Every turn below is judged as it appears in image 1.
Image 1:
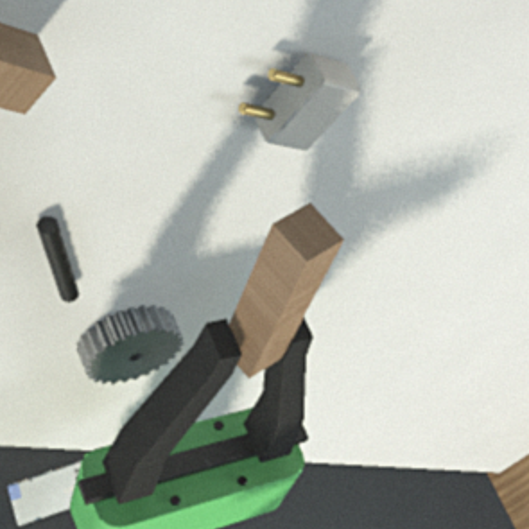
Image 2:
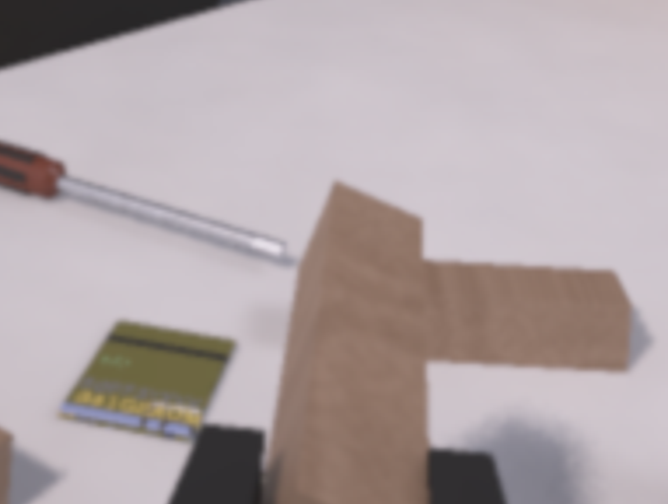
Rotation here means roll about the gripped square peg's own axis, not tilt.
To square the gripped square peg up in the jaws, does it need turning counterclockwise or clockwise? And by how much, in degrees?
19° clockwise
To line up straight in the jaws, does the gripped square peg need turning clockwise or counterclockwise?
Clockwise
